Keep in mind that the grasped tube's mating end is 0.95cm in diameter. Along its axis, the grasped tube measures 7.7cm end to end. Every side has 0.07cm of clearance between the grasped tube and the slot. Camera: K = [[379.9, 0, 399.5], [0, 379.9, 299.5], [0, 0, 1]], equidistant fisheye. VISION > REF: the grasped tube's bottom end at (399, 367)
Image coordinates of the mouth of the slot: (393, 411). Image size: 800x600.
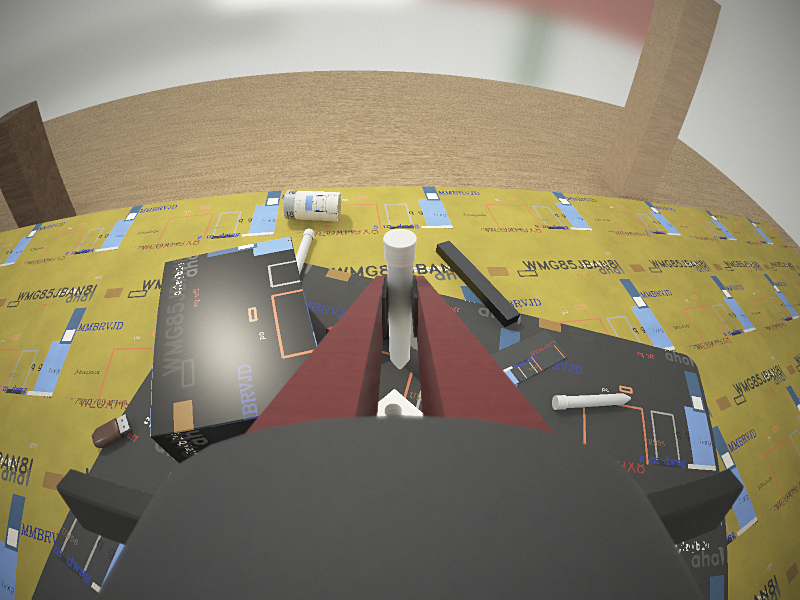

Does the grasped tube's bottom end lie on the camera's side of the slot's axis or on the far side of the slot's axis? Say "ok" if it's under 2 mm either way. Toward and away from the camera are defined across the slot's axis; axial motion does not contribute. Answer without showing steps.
ok
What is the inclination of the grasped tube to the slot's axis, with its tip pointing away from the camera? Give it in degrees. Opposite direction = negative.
-1
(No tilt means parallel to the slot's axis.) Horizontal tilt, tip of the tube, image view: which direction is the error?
Right
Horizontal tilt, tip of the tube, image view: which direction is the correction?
Left
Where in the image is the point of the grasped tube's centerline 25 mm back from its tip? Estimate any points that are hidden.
(399, 334)
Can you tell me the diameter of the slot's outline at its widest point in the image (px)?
18
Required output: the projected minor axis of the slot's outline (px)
16
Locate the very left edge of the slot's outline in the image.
(384, 409)
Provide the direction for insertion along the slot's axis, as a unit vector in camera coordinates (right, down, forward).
[-0.08, 0.69, 0.72]
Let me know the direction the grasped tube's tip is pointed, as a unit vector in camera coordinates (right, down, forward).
[0.00, 0.71, 0.70]
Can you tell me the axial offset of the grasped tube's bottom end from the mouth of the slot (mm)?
47.8
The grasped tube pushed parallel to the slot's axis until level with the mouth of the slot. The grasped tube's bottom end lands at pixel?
(393, 411)
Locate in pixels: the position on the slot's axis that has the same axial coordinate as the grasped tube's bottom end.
(399, 367)
